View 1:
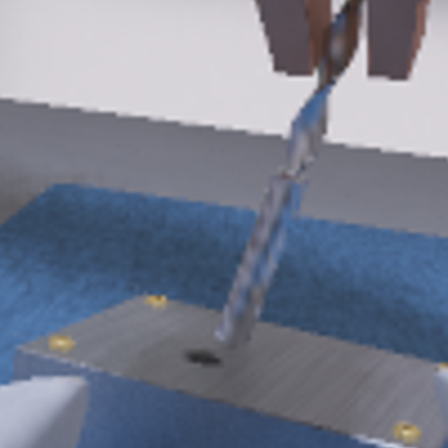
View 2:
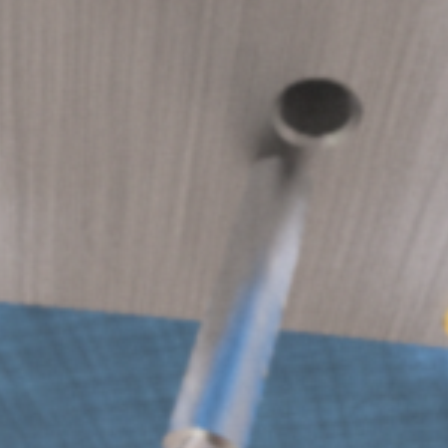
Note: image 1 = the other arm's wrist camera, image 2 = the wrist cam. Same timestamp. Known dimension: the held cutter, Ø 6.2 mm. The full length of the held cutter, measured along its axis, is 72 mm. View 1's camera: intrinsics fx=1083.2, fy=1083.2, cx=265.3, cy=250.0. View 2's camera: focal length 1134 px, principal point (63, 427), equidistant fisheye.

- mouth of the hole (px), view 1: (204, 356)
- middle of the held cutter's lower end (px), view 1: (230, 341)
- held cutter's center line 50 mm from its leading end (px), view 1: (327, 76)
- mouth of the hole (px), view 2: (316, 113)
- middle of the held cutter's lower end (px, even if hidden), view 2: (281, 179)
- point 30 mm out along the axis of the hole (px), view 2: (335, 378)
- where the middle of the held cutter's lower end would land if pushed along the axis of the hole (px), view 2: (281, 166)
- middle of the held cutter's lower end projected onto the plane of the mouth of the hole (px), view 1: (229, 350)
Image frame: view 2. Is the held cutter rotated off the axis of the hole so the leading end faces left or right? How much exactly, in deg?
right, 12°
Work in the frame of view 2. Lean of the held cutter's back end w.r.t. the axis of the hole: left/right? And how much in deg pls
left, 12°
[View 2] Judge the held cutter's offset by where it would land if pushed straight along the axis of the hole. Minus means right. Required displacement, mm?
-3.6 mm
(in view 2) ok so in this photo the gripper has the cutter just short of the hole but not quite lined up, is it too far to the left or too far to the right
too far to the left
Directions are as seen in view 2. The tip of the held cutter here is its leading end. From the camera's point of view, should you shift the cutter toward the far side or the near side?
The near side
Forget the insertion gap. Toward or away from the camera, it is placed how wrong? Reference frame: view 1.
Too far away from the camera
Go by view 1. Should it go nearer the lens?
Yes
